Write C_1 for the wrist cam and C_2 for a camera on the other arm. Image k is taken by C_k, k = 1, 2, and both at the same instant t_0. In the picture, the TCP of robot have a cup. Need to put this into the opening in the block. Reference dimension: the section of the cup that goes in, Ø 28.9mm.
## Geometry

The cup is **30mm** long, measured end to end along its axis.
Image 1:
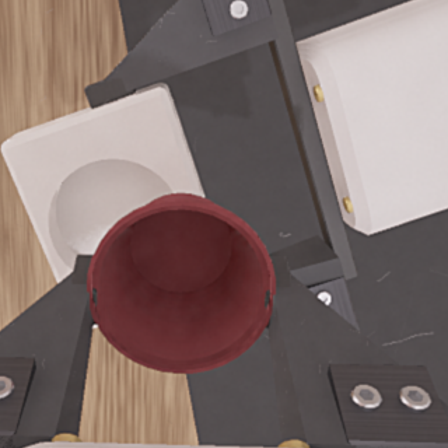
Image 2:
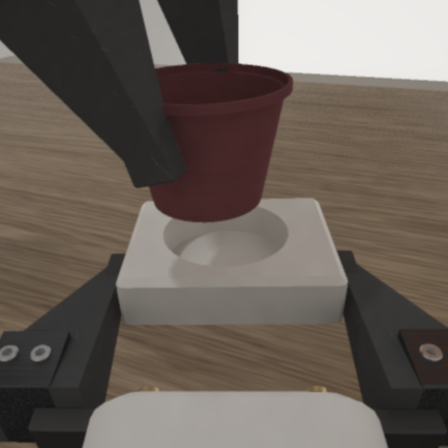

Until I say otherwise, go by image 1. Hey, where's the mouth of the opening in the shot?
x=115, y=225
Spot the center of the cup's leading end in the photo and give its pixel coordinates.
x=180, y=244
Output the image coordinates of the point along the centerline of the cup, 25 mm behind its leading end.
x=180, y=282
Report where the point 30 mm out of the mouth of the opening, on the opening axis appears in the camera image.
x=103, y=261
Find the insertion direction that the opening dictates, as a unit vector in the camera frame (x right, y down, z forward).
[0.06, -0.32, 0.95]
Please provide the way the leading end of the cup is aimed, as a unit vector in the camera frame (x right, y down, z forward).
[0.06, -0.32, 0.95]
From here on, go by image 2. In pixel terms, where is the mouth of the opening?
x=225, y=230
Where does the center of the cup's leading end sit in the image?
x=207, y=196
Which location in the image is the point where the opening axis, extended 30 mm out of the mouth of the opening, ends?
x=223, y=143
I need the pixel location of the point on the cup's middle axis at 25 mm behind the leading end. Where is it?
x=203, y=102
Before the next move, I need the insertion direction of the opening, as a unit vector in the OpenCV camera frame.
[0.04, 0.85, 0.53]
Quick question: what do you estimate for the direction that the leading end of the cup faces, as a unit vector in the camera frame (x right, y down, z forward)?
[0.04, 0.85, 0.53]
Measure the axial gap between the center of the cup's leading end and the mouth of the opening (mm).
22.6 mm
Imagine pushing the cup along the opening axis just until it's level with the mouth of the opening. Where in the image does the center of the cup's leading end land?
x=210, y=265
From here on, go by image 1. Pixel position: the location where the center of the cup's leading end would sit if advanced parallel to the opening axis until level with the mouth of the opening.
x=181, y=218
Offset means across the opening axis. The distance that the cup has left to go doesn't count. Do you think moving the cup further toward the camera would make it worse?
Yes
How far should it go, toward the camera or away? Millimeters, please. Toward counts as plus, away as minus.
-5.6 mm
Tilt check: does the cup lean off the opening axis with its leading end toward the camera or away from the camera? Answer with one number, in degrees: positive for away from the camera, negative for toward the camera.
0
